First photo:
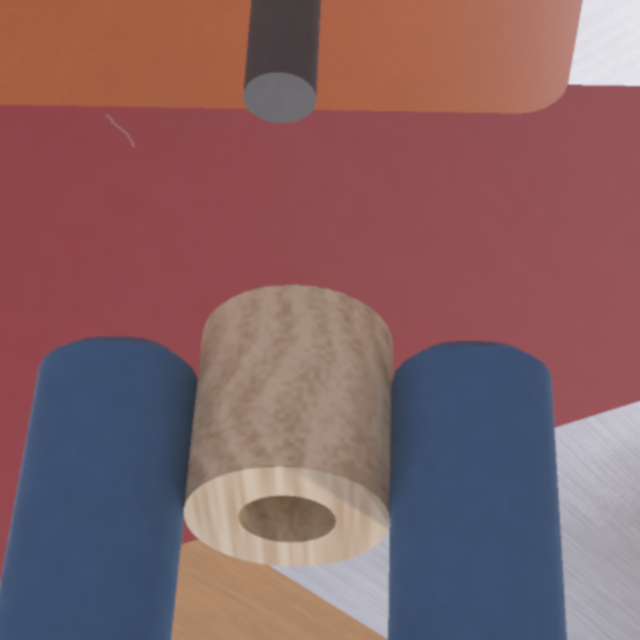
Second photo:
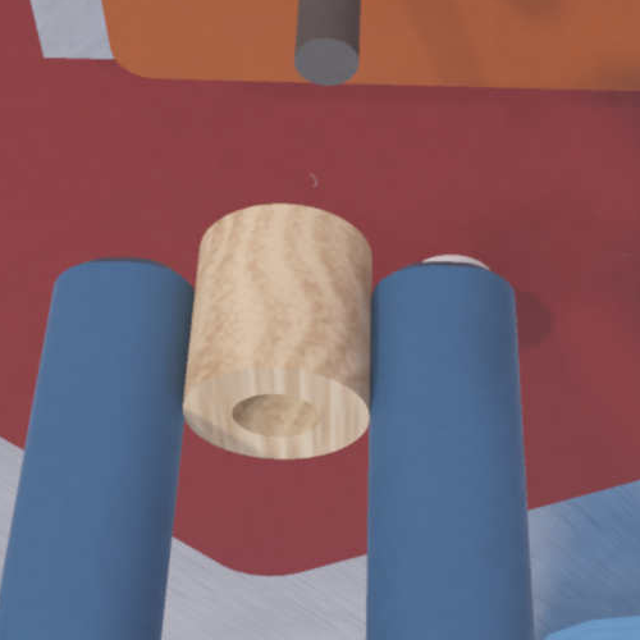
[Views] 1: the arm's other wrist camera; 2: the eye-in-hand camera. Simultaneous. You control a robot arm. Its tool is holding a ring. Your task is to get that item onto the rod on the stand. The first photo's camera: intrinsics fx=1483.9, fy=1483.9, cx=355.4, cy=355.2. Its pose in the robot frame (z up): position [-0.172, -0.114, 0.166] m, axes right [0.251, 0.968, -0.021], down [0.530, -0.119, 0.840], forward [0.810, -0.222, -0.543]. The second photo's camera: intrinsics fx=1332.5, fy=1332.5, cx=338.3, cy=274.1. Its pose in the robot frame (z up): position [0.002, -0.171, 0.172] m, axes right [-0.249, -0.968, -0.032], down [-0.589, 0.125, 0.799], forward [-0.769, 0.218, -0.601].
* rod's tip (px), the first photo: (279, 98)
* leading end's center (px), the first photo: (297, 340)
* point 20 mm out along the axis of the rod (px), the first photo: (267, 291)
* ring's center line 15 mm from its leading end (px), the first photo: (287, 513)
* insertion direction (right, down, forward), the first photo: [0.02, -0.84, 0.54]
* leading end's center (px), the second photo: (286, 254)
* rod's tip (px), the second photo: (326, 62)
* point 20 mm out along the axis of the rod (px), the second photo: (317, 225)
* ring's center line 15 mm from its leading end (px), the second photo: (276, 410)
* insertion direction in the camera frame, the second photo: [0.03, -0.80, 0.60]
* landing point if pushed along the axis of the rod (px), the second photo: (300, 55)
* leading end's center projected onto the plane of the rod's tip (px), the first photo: (309, 105)

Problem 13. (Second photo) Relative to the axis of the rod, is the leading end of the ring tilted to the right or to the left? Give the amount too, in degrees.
0°

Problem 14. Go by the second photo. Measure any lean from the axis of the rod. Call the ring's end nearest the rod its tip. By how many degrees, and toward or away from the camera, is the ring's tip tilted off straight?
2 degrees, toward the camera.

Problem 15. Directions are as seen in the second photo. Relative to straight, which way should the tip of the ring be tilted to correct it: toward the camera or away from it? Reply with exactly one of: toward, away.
away

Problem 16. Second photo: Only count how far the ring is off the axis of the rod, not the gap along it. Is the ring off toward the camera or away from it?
toward
